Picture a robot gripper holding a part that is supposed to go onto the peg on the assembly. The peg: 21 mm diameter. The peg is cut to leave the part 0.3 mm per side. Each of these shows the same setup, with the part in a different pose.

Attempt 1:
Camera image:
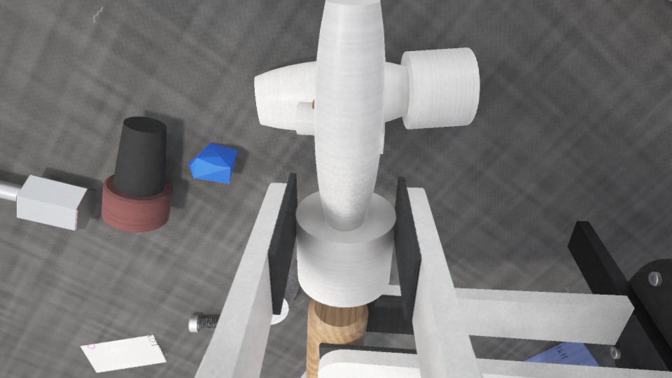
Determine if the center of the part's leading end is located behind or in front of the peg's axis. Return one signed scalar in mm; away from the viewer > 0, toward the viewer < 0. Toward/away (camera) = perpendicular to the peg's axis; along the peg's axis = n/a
2.7
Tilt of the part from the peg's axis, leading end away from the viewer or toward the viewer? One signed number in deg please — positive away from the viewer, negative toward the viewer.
-3

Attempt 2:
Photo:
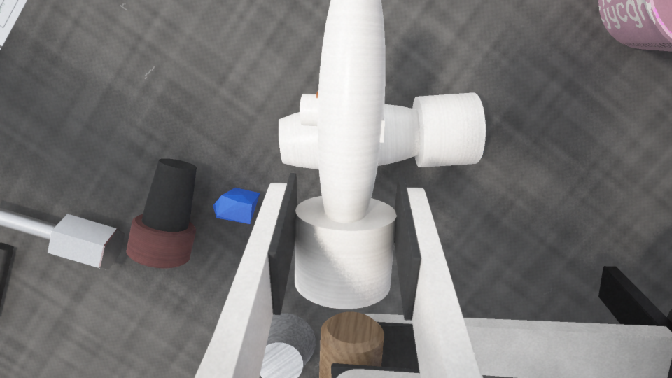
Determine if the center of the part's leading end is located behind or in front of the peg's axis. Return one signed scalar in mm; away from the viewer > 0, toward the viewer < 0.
0.2
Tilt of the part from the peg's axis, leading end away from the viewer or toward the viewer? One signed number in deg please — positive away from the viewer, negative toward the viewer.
0

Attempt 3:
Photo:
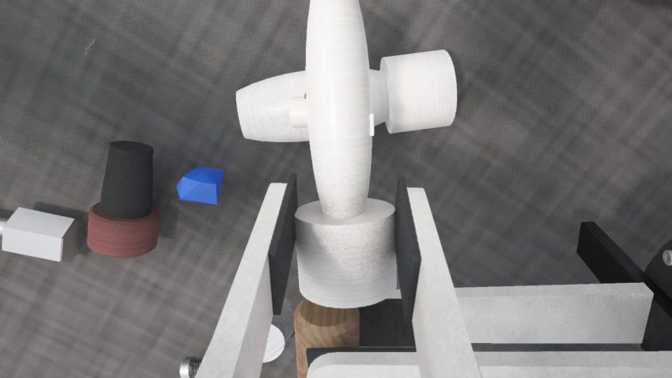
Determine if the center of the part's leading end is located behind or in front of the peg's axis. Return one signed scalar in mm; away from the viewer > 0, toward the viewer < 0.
1.7
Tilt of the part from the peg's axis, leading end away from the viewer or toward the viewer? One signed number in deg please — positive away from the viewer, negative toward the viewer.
-10
